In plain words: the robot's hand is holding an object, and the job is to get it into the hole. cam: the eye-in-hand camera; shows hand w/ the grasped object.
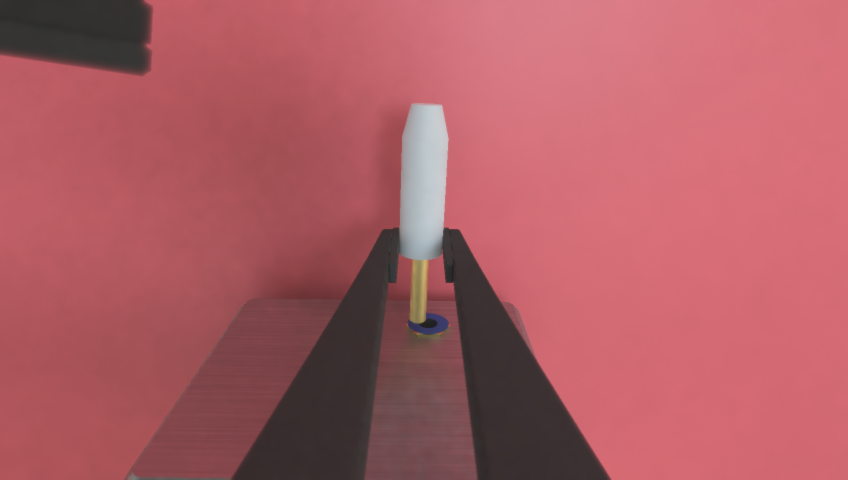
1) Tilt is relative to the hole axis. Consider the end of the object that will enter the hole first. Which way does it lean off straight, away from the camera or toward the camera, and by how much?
Toward the camera, 2°
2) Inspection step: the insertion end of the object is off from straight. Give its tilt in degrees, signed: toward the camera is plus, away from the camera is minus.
2°
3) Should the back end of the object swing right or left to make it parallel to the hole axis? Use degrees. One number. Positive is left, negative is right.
1
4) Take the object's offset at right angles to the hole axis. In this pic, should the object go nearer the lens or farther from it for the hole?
Farther
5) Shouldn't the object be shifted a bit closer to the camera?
No
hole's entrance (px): (428, 323)
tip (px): (417, 321)
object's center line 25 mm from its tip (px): (421, 223)
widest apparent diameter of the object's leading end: 11 px
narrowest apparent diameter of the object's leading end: 5 px
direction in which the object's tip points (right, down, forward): [-0.04, 0.95, 0.32]
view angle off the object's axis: 62°
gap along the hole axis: 1.7 mm
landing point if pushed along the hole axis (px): (417, 327)
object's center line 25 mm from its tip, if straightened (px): (419, 224)
